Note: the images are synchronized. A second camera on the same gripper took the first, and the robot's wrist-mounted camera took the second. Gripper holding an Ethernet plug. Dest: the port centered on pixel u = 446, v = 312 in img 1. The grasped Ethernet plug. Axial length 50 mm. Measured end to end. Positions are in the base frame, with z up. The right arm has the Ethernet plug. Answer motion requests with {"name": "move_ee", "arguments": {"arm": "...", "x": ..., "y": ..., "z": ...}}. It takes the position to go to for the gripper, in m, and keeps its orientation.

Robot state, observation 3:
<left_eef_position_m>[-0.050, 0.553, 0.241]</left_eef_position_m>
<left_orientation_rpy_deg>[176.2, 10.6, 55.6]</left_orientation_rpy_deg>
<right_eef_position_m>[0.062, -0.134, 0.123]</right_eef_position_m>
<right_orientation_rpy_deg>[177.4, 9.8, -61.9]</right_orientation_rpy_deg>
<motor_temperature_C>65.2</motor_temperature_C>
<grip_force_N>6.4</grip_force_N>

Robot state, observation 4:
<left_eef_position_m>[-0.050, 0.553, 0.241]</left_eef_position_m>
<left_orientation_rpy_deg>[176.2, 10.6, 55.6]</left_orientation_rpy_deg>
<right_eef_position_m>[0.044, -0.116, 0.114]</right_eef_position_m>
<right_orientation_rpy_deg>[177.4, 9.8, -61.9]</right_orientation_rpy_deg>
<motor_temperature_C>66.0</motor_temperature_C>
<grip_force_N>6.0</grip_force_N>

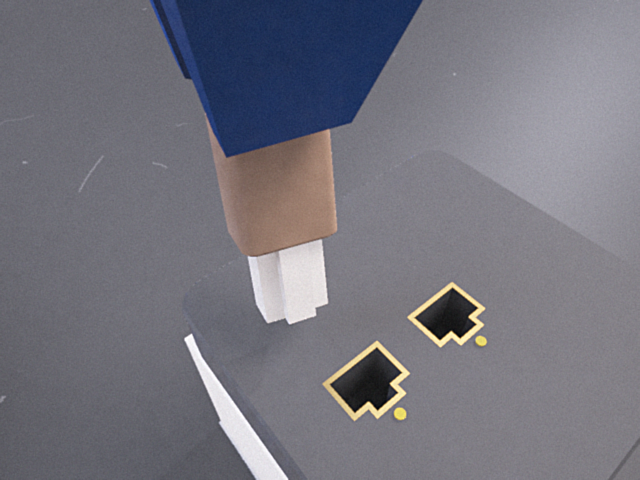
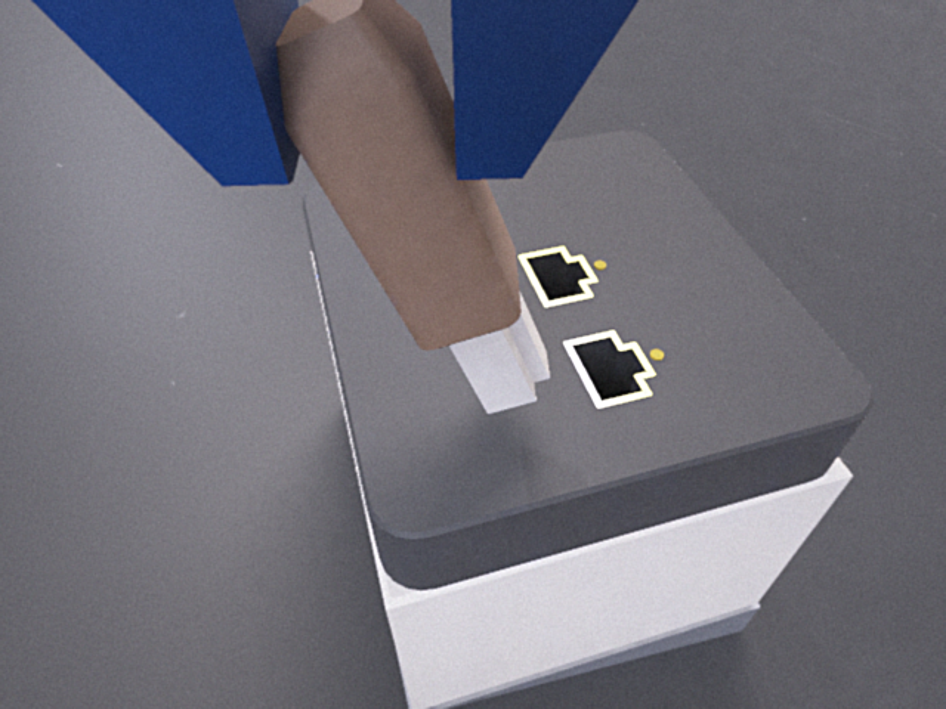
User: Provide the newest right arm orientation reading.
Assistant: [177.4, 9.8, -61.9]
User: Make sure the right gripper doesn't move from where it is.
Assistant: {"name": "move_ee", "arguments": {"arm": "right", "x": 0.044, "y": -0.116, "z": 0.114}}
